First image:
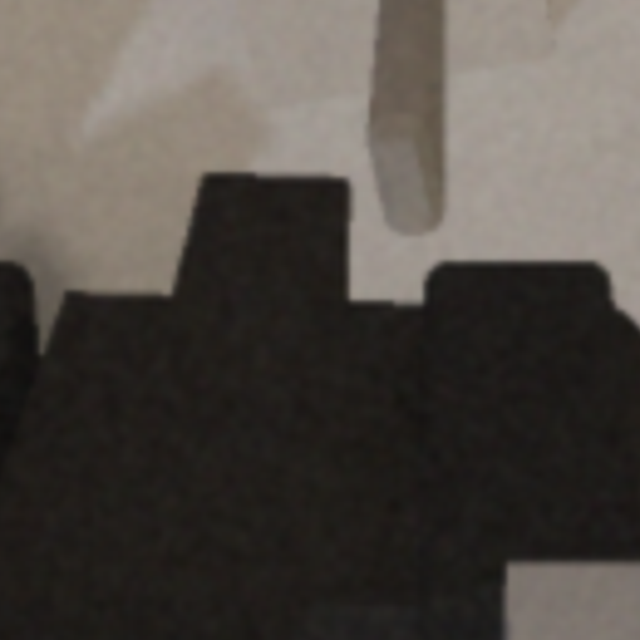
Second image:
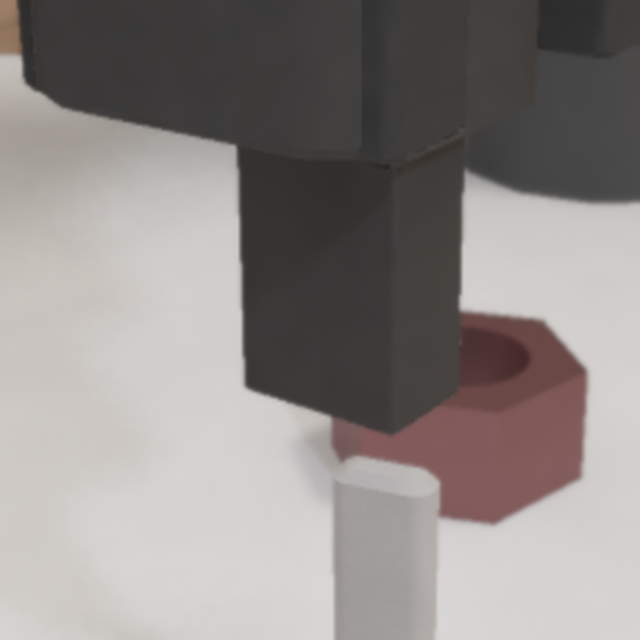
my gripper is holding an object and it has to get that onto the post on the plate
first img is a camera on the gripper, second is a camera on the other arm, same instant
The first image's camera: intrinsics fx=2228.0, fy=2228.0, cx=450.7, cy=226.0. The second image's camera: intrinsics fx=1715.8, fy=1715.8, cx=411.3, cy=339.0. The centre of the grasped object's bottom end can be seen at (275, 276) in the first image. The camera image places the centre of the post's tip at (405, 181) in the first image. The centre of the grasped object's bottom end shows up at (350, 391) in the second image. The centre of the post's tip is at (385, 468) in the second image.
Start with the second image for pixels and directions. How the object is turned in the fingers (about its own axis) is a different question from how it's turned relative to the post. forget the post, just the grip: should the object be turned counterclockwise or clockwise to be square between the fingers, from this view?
counterclockwise
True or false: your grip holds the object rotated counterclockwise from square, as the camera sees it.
False
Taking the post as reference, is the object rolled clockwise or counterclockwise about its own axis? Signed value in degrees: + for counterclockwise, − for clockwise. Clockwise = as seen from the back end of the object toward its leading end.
-13
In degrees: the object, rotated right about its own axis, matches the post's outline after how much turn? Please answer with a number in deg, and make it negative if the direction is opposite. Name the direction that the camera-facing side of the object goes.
13
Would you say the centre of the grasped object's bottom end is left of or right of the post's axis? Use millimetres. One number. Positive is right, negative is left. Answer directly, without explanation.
-2.6
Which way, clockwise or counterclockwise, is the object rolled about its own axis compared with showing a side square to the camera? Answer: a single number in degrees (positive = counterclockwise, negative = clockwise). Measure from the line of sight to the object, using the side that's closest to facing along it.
-35
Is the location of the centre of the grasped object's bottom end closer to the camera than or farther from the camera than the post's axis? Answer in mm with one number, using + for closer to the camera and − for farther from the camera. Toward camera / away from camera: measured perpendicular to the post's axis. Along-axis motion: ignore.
7.0
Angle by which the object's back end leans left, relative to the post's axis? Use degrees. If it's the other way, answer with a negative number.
0
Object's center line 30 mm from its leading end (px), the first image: (227, 570)
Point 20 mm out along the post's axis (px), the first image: (398, 333)
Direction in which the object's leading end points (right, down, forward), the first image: [0.00, -0.42, 0.91]
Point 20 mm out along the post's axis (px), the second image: (387, 220)
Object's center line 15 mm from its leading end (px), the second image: (350, 187)
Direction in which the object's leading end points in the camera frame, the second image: [-0.01, 0.91, 0.41]
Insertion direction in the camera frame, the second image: [-0.01, 0.91, 0.41]
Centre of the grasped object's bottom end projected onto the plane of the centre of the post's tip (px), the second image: (351, 514)
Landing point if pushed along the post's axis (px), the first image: (287, 205)
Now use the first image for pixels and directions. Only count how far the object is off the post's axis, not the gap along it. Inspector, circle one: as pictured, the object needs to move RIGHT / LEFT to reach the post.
Right
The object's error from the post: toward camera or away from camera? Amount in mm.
Away from camera, 2.4 mm.
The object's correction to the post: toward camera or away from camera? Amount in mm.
Toward camera, 2.4 mm.
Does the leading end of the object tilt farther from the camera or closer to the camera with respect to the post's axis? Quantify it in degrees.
0°
